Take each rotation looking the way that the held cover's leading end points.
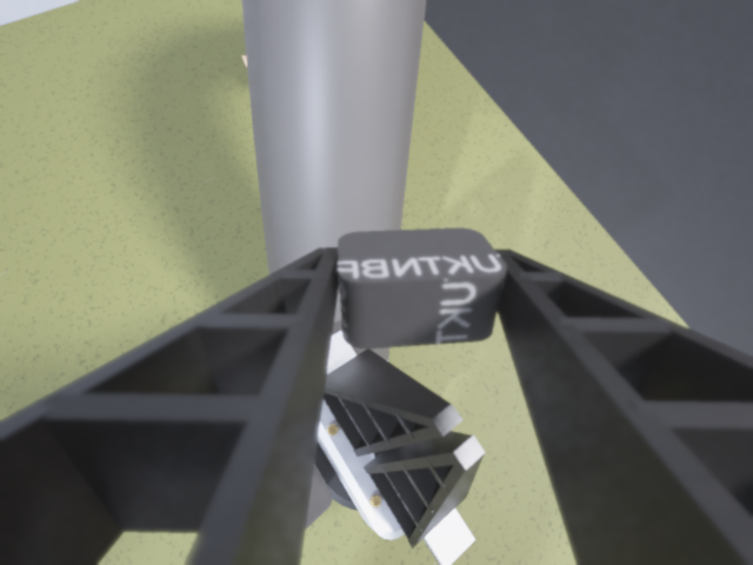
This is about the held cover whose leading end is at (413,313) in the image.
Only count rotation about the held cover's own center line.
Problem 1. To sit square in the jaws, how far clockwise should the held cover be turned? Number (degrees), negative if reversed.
7
